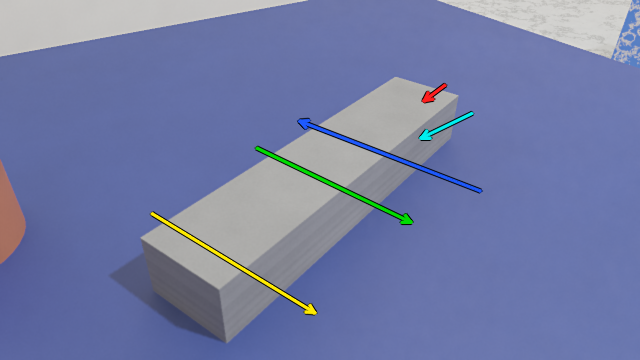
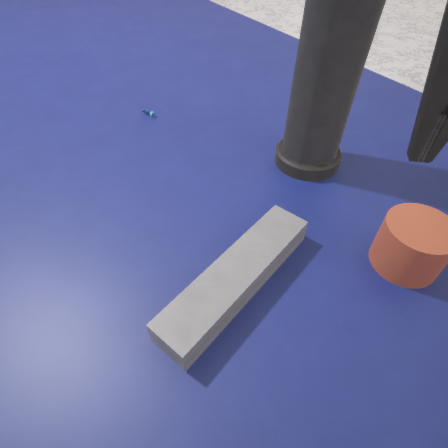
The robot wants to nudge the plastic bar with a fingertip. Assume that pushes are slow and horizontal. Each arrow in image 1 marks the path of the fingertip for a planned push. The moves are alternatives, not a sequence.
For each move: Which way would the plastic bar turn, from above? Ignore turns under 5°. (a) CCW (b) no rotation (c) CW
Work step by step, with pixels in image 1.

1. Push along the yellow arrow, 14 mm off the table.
Center of mass: (332, 175)
Path: (152, 213) to (314, 312)
Looking along the push, its line passes 72 mm right of the center of mass.
Pushing on the right turns it counterclockwise.
Answer: a

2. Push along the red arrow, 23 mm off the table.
Center of mass: (332, 175)
Path: (444, 85) to (424, 100)
Looking along the push, its line passes 4 mm left of the center of mass.
That leaves almost no lever to turn it.
Answer: b

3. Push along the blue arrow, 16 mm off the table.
Center of mass: (332, 175)
Path: (480, 190) to (299, 121)
Looking along the push, its line passes 30 mm right of the center of mass.
Pushing on the right turns it counterclockwise.
Answer: a
